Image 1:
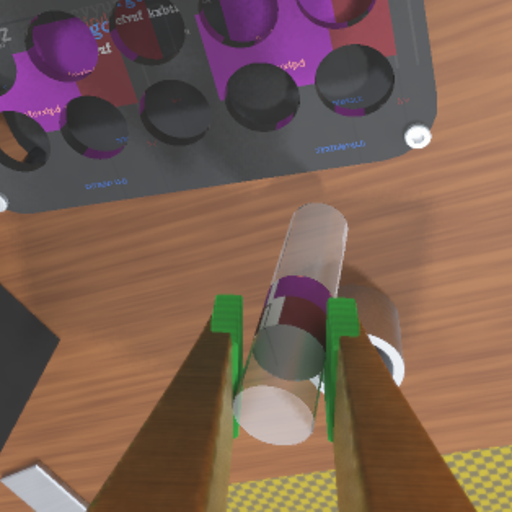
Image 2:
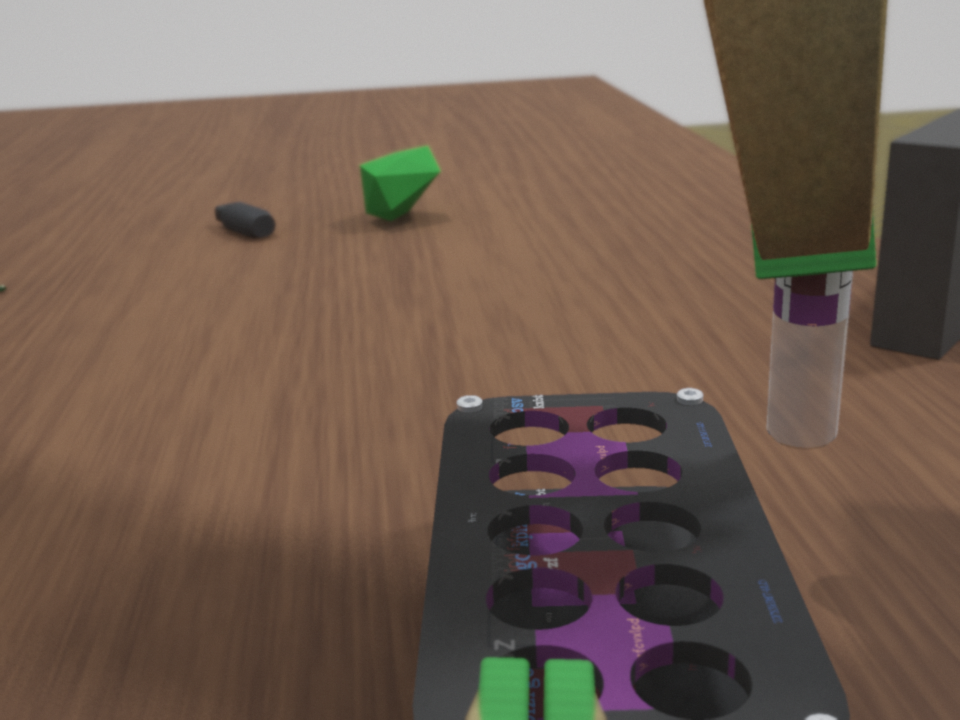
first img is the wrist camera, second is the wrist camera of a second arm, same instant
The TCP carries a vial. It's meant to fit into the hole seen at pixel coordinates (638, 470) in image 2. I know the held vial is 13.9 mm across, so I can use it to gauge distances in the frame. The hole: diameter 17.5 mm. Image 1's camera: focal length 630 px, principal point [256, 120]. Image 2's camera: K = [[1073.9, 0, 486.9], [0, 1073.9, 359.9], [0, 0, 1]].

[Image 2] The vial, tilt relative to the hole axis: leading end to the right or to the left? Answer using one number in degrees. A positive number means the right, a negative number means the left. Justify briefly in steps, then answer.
Leading end at [801, 433]
30 mm back along its center line: [811, 299]
If it were straight, that would be at [812, 293]
The difference has a component of 1.6 px to the left
At about 5.42 px/mm, that's 1.6 / 5.42 = 0.3 mm
Its back end leans asin(0.3 / 30) = 1° that way, so its leading end points to the right
Answer: 1
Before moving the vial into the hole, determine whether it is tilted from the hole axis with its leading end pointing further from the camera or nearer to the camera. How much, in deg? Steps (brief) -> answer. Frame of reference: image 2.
Leading end at [801, 433]
30 mm back along its center line: [811, 299]
If it were straight, that would be at [812, 293]
The difference has a component of 5.3 px nearer to the camera
At about 1.71 px/mm, that's 5.3 / 1.71 = 3.1 mm
Its back end leans asin(3.1 / 30) = 6° that way, so its leading end points further from the camera
Answer: Further, 6 degrees
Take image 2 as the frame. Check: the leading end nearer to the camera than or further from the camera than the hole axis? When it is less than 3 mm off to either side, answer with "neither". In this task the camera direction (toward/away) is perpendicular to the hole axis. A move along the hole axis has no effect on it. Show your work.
Image 2: leading end at [801, 433], hole at [638, 470]
Image 1: leading end at [319, 224], hole at [261, 98]
Let g be the gap along the axis, d the offset away from image 2's camera, and s the offset to the right in image 2
s ≈ 31.8 mm
In image 2 it looks 8.5 mm out along the axis: 0.88 g + 0.47 d - 0.04 s = 8.5
In image 1 it looks 21.9 mm across the axis (right is positive): 0.96 d + 0.28 s = 21.9
Solving: g = 3.9 mm, d = 13.5 mm
Answer: Further
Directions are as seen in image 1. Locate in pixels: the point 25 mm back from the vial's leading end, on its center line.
[302, 293]
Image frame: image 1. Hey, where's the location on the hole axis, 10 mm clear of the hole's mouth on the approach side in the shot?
[256, 117]
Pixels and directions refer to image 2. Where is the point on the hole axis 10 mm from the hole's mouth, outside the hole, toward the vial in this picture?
[638, 425]
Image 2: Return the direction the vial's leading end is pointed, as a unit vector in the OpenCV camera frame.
[0.07, 0.88, 0.47]
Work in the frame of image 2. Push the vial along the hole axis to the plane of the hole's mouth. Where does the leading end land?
[800, 449]
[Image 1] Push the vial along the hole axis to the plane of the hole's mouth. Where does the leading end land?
[320, 215]
